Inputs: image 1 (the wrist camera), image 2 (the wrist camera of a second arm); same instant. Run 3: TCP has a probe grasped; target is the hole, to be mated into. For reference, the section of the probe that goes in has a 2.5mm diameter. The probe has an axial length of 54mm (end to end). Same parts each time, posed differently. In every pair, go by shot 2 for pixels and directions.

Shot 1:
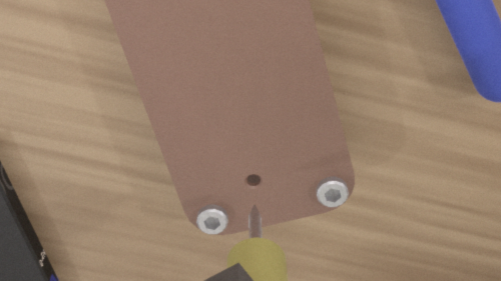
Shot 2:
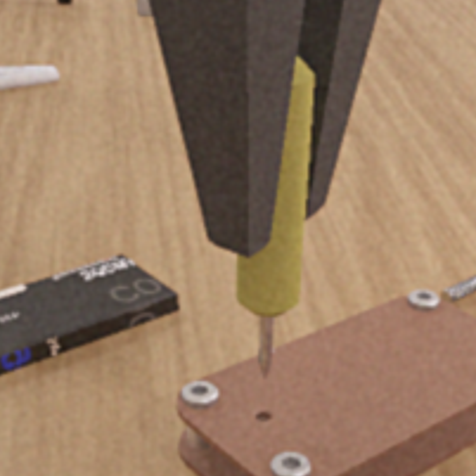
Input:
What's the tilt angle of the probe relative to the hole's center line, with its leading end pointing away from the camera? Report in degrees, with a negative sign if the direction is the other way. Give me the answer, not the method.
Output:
0
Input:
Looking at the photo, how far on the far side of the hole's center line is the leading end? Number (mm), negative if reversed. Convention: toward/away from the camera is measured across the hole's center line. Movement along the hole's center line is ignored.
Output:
0
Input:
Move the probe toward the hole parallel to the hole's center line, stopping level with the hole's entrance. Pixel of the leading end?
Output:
[263, 415]
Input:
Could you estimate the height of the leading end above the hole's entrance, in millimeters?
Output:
8

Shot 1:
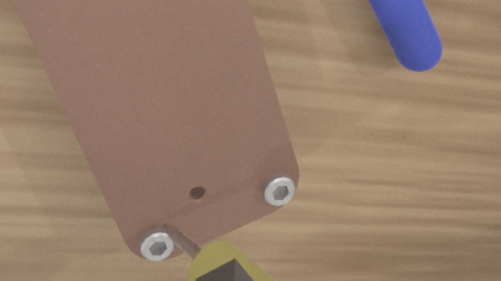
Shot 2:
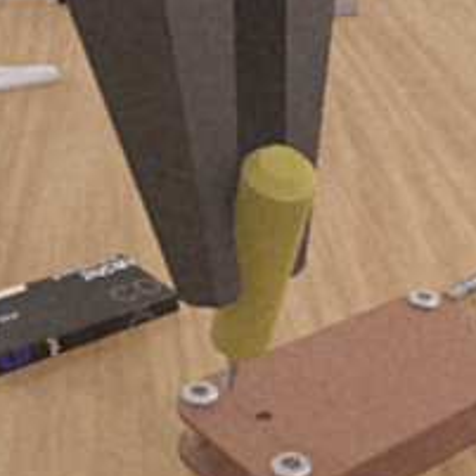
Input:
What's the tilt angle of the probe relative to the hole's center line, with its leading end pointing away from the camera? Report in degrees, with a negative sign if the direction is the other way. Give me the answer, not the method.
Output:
18
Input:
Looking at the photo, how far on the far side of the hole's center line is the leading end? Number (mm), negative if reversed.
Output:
5
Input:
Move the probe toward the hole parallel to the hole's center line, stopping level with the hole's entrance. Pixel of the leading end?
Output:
[226, 398]
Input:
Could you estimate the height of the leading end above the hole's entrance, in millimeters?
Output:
1

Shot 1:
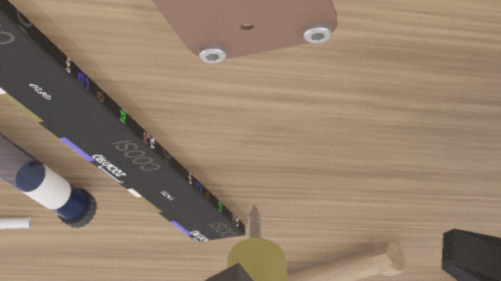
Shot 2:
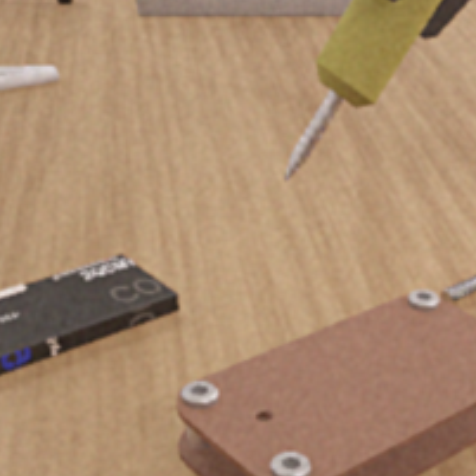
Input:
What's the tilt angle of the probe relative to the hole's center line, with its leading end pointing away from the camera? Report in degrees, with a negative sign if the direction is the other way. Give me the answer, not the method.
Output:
-17
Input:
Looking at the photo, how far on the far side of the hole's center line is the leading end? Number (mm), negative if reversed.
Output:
1
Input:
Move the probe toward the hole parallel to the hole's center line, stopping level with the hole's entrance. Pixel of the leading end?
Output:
[273, 410]
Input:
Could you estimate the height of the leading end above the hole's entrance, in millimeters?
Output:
44

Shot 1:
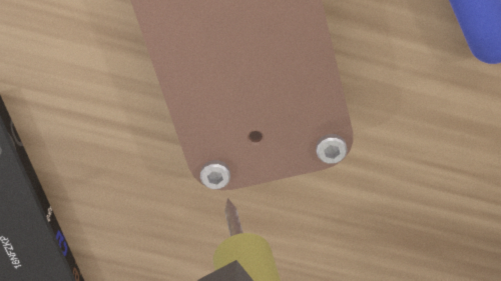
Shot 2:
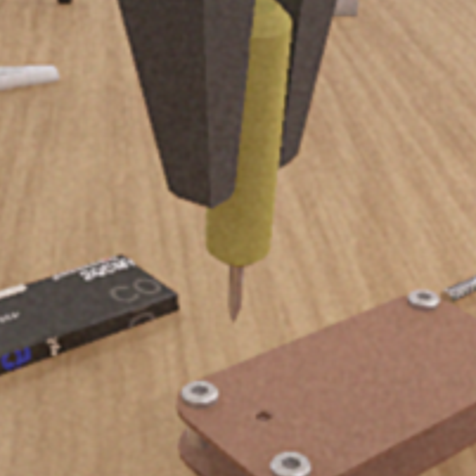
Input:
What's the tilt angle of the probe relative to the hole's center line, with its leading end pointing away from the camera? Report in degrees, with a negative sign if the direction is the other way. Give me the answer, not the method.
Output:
10
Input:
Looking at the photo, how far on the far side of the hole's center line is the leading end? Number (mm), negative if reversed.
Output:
4
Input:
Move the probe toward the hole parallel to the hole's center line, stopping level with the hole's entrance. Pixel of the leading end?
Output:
[232, 401]
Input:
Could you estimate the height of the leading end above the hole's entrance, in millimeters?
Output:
17
